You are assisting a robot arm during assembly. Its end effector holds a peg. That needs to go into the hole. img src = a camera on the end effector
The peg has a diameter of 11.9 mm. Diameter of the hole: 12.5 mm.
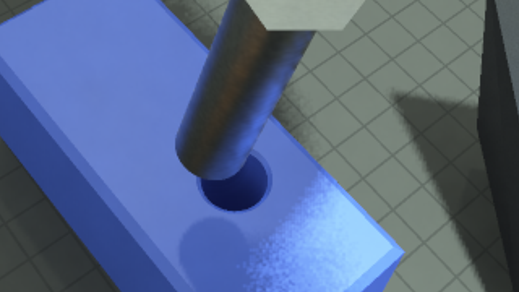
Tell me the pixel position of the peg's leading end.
(211, 146)
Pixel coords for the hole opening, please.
(234, 177)
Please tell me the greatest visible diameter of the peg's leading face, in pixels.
74
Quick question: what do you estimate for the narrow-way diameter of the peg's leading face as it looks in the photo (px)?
64
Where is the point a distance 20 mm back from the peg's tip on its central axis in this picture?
(241, 81)
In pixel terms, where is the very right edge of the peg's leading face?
(247, 153)
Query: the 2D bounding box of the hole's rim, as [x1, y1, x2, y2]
[200, 147, 268, 209]
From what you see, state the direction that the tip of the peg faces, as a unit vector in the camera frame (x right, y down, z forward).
[-0.28, 0.59, 0.76]
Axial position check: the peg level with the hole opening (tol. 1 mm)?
No
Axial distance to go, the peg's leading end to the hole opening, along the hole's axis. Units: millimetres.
21.0 mm
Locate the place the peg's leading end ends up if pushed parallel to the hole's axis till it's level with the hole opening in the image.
(205, 203)
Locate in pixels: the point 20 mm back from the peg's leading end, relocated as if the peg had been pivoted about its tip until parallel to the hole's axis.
(218, 77)
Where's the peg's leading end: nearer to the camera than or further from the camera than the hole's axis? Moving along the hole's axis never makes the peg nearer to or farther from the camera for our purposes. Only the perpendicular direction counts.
Nearer
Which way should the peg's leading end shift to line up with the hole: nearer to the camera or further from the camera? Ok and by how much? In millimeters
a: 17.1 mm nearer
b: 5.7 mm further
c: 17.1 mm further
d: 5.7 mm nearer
b
